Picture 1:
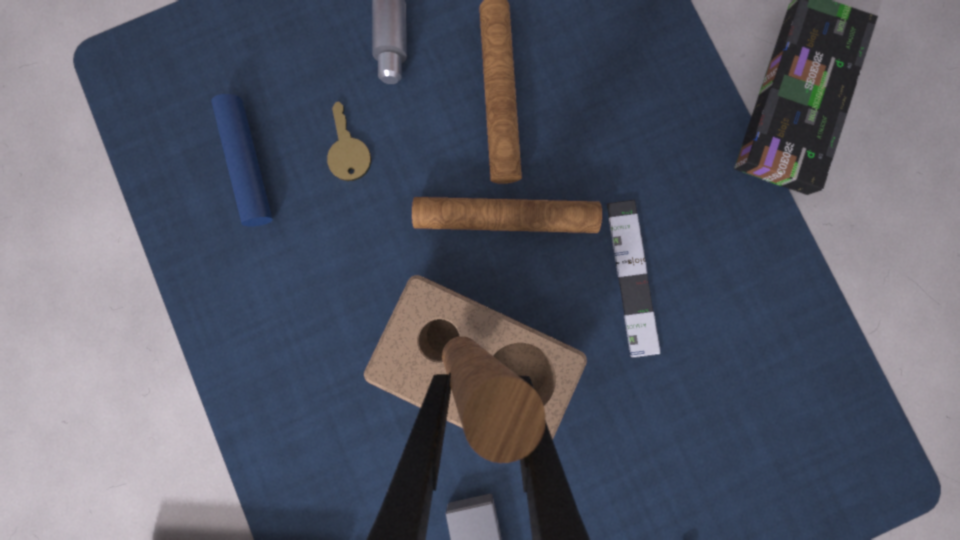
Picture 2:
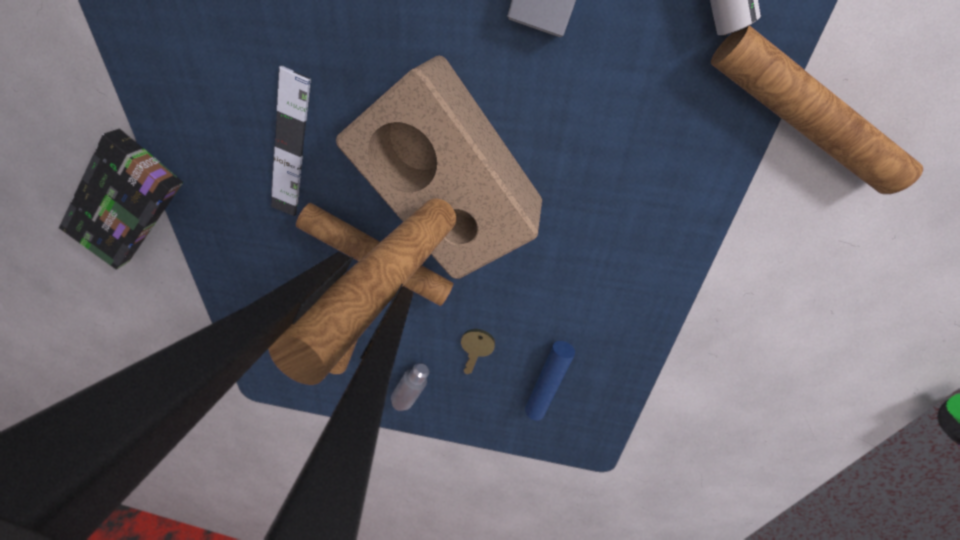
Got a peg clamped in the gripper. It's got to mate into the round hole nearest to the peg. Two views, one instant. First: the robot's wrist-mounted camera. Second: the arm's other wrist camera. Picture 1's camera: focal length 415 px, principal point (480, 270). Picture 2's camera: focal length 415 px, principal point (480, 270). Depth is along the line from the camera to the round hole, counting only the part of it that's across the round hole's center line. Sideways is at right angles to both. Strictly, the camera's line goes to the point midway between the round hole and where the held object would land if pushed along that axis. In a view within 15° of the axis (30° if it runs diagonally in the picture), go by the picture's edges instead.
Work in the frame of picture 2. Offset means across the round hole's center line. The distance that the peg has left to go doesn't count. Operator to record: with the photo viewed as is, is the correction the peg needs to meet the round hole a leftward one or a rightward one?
Rightward

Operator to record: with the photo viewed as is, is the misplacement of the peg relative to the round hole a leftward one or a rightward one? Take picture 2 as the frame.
Leftward

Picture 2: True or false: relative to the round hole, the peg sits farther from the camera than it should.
False

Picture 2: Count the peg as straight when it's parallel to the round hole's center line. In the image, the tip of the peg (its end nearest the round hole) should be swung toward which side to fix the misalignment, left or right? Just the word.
left

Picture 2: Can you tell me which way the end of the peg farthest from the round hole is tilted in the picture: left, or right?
Left
